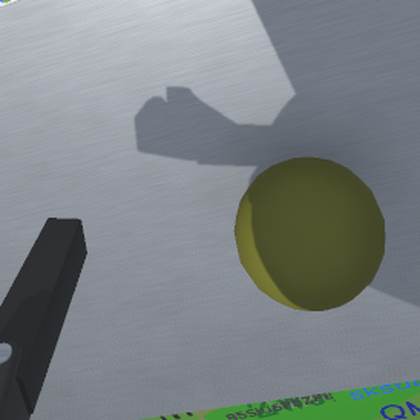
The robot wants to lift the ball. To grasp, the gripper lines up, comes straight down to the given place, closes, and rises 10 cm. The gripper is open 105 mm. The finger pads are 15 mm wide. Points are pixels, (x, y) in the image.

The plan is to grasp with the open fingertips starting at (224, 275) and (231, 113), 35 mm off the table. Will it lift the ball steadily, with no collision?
No
